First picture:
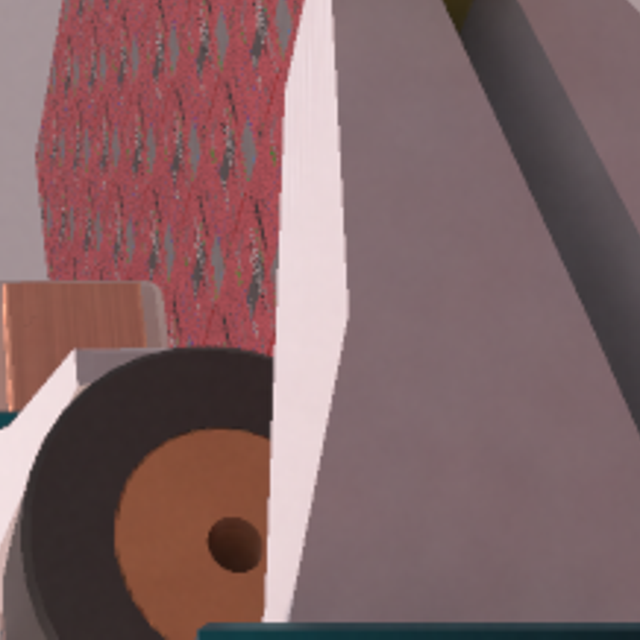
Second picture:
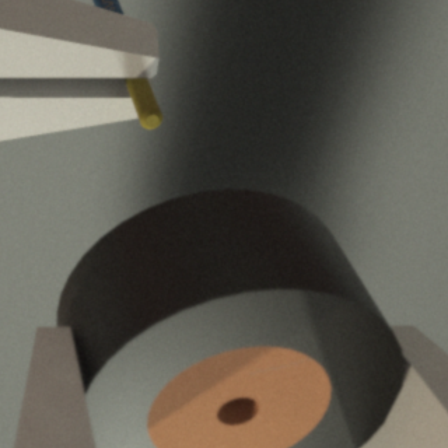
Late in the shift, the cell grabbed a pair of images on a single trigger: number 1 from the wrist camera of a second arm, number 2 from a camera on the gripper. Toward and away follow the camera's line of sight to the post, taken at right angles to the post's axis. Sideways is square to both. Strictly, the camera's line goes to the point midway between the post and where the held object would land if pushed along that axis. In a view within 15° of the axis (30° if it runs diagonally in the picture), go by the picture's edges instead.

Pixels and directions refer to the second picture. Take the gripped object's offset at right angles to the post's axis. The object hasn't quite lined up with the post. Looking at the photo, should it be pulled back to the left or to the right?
It should be pulled back to the right.
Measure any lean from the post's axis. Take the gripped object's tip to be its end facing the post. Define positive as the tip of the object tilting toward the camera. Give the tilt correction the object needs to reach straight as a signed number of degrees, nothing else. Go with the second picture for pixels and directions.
-2
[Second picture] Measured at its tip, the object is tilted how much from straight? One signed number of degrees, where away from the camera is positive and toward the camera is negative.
-2°
